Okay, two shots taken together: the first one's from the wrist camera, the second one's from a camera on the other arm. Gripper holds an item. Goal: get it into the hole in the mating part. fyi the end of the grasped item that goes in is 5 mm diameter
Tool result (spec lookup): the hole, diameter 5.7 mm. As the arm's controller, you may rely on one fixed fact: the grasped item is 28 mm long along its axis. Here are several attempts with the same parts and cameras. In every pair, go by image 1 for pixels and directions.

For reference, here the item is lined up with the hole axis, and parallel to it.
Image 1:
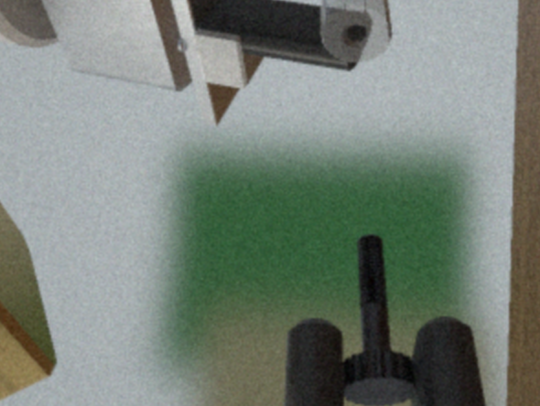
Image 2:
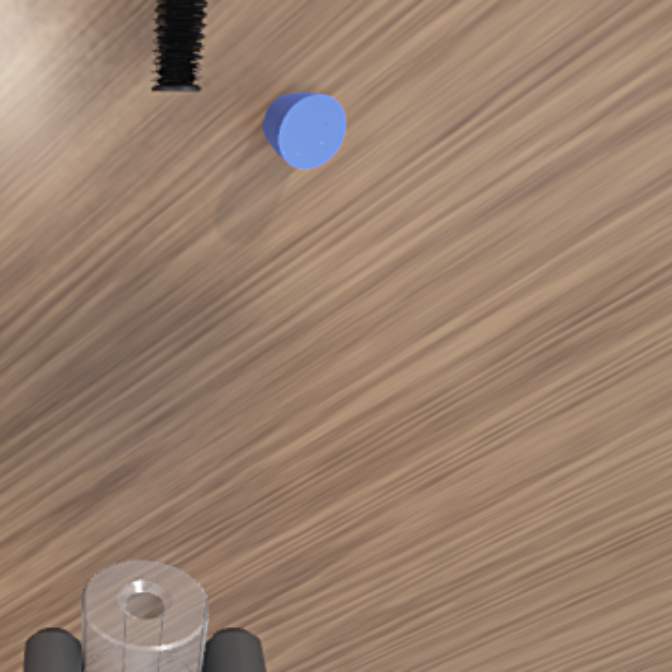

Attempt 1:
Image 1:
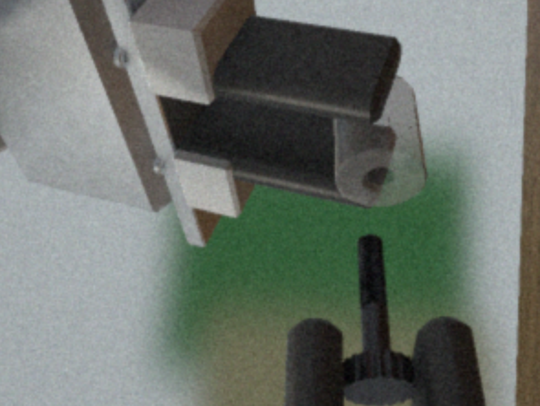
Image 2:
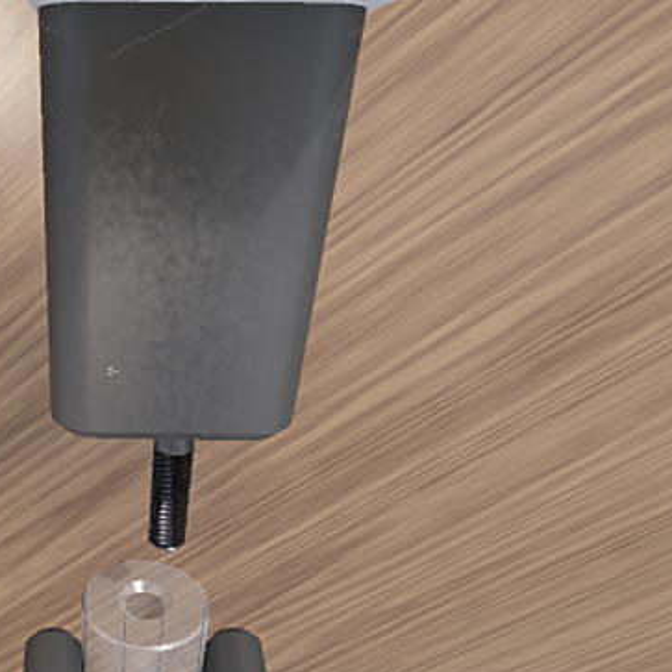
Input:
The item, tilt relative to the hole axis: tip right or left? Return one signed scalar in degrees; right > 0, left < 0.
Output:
0
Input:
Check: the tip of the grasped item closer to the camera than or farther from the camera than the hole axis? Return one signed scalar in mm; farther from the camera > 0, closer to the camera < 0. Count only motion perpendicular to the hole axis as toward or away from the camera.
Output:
1.8
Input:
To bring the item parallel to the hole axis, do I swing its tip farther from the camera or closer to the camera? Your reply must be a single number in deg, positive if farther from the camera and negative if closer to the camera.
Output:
0
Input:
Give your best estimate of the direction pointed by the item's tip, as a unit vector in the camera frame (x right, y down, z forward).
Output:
[-0.01, -0.72, 0.69]

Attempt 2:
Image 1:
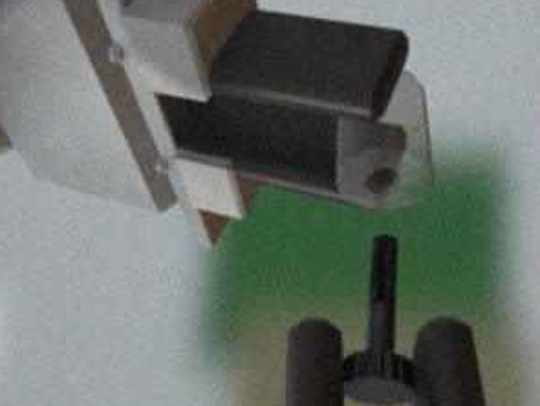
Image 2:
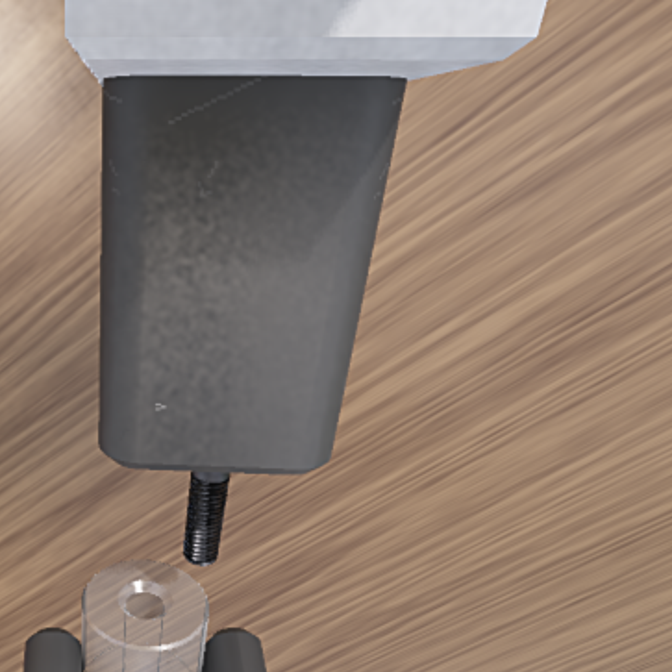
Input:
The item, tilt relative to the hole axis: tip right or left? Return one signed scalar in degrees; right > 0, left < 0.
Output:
4
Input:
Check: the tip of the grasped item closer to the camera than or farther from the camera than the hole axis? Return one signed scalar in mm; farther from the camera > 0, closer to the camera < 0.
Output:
7.2
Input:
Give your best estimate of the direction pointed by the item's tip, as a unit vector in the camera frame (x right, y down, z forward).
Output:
[0.10, -0.72, 0.68]

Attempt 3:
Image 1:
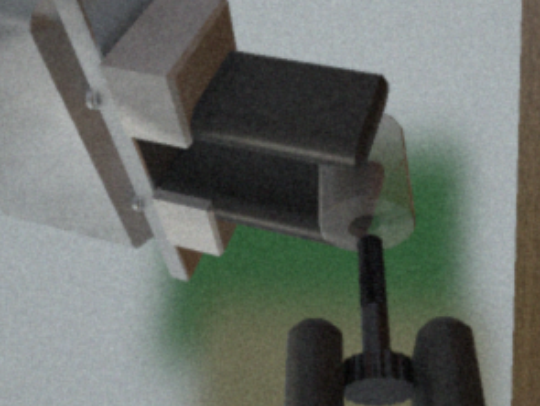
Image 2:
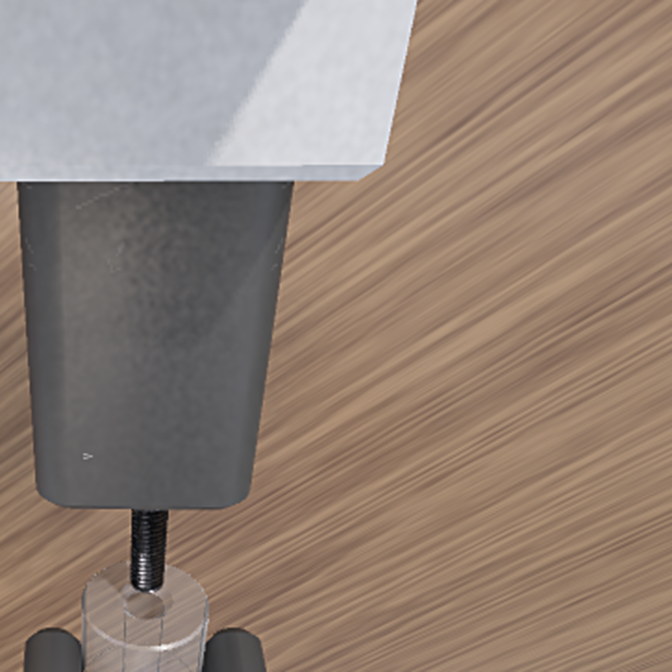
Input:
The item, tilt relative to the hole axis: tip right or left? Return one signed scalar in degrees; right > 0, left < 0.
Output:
1
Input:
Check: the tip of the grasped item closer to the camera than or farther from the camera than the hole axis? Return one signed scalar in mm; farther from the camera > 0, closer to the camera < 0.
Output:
0.1
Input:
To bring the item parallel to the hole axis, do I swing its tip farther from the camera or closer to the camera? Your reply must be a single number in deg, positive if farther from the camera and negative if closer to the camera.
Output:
-1
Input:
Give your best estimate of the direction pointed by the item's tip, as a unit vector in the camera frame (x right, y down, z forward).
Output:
[-0.01, -0.72, 0.69]
